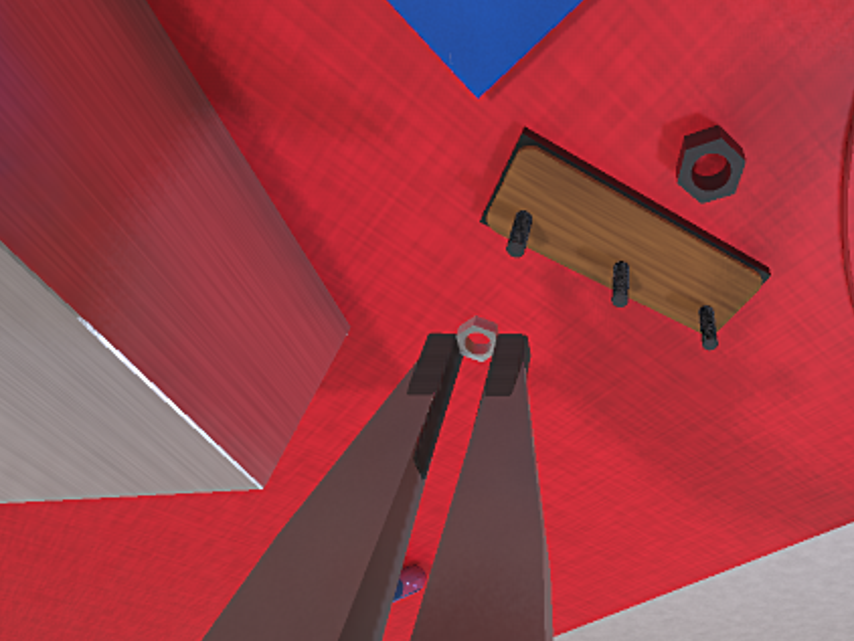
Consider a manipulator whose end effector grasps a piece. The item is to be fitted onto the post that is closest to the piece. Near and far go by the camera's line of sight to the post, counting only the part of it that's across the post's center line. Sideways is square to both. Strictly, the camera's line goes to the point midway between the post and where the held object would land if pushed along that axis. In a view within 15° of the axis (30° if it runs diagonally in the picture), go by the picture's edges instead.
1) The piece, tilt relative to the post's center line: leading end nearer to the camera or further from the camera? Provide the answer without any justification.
further
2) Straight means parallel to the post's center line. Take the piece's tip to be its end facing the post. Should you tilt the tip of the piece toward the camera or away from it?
toward
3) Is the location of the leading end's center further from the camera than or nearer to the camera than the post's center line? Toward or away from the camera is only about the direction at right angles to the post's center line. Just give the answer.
nearer
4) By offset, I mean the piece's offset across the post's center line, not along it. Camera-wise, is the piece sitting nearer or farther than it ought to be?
nearer
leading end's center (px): (480, 333)
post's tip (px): (515, 250)
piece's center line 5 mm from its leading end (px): (477, 343)
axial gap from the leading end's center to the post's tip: 41.7 mm
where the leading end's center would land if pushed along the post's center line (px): (507, 243)
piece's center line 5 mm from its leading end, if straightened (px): (476, 346)
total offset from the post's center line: 3.4 mm
